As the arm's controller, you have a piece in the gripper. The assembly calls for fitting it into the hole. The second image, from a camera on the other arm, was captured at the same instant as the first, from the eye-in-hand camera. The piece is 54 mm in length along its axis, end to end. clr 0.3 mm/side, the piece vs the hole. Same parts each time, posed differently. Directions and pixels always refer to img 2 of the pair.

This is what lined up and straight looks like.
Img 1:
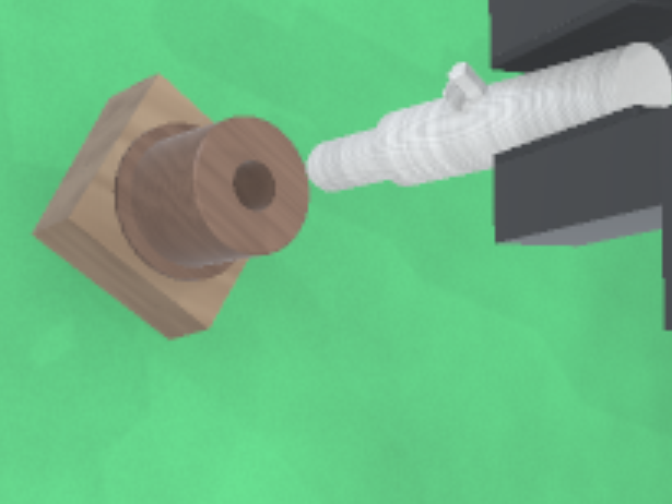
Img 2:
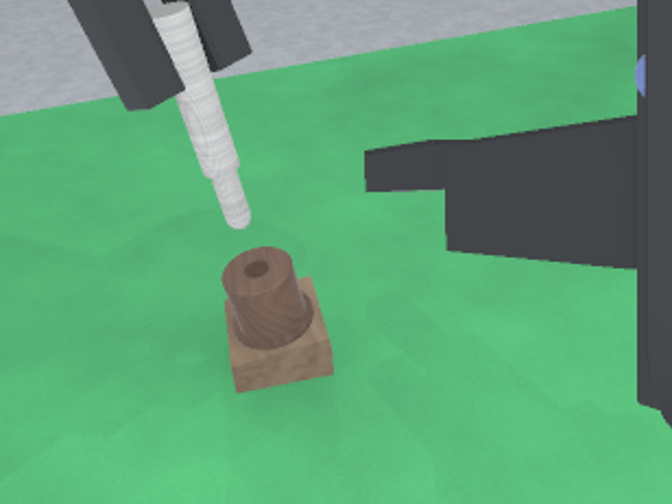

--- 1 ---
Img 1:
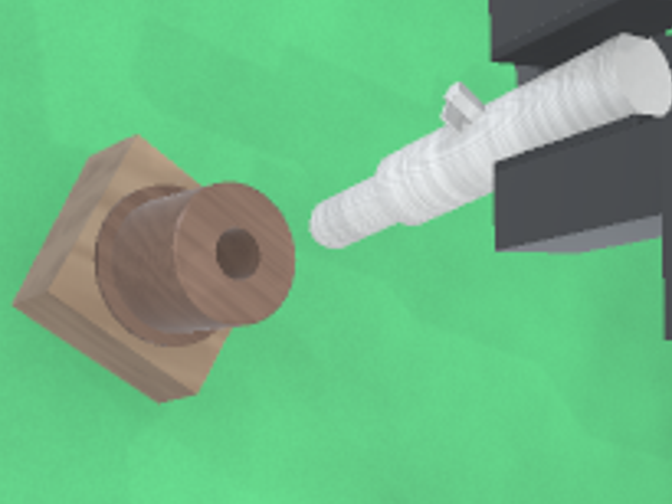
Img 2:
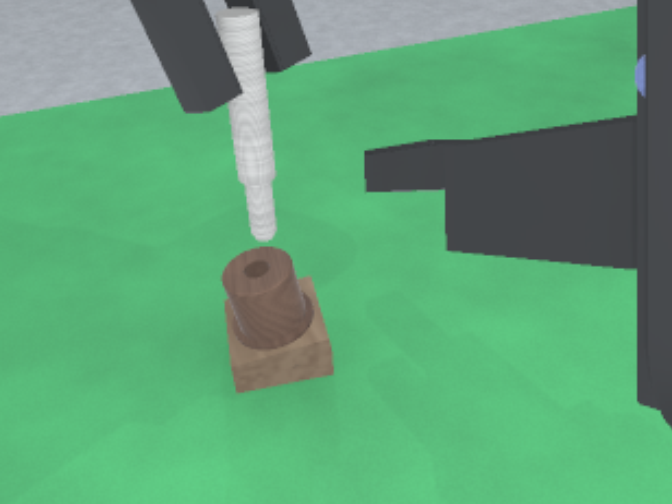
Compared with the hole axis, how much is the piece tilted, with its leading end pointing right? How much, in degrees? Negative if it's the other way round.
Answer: -9
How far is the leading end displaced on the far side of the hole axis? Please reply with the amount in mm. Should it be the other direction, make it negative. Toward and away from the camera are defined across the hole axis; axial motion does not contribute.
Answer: -3.8
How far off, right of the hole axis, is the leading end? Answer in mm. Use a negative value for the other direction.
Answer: +4.6
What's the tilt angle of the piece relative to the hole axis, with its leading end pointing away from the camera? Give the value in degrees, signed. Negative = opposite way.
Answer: -4
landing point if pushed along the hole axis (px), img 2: x=276, y=272
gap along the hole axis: 12.0 mm
